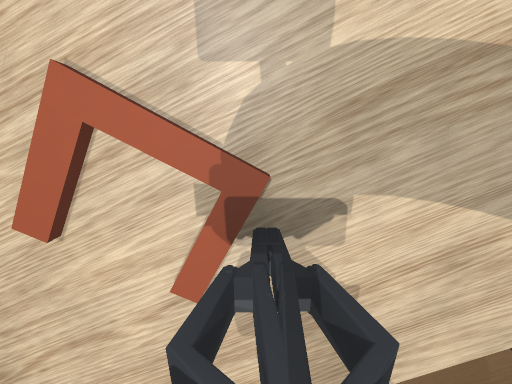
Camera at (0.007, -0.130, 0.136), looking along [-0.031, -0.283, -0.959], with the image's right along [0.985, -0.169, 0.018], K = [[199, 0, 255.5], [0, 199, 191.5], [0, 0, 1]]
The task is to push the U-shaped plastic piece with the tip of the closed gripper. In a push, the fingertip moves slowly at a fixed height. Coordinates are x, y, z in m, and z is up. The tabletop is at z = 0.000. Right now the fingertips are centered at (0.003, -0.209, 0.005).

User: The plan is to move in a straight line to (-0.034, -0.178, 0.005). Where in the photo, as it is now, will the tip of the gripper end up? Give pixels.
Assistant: (208, 213)

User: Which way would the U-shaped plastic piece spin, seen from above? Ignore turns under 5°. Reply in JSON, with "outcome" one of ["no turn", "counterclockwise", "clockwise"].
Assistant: {"outcome": "no turn"}

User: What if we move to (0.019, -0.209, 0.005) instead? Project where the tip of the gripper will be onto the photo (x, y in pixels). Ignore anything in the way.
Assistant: (287, 238)
